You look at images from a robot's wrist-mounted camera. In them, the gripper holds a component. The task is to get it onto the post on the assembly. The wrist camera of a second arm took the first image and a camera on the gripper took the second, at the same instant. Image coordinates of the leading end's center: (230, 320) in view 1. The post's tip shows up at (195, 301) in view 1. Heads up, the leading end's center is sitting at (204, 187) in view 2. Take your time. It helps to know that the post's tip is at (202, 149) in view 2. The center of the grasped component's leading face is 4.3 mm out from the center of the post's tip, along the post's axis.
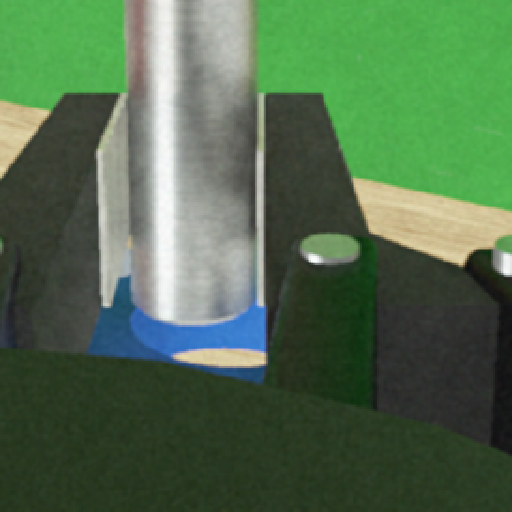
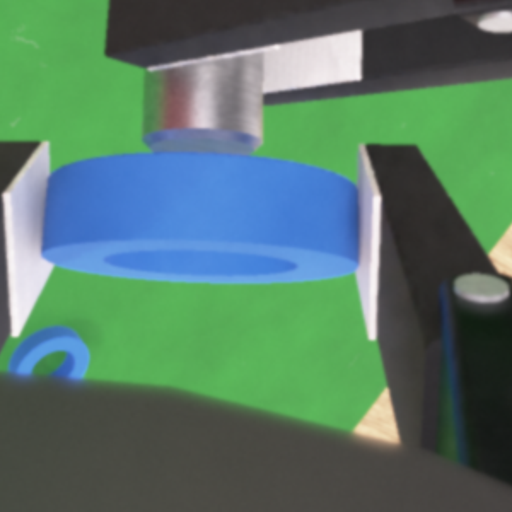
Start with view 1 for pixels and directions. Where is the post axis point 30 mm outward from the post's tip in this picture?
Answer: (198, 508)

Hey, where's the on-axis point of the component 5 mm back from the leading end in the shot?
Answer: (228, 355)

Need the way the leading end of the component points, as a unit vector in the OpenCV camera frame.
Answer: [0.04, -0.98, -0.20]

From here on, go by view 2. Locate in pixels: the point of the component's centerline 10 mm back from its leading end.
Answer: (200, 260)

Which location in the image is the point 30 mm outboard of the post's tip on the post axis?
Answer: (196, 381)

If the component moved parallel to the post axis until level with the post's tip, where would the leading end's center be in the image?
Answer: (204, 157)

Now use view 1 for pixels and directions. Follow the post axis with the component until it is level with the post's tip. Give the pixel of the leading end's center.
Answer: (229, 290)

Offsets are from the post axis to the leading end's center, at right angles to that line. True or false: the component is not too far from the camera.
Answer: False

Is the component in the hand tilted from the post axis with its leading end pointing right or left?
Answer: right

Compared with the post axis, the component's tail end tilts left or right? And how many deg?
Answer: left, 2 deg

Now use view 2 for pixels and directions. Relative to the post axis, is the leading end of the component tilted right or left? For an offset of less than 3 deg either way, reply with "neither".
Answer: neither
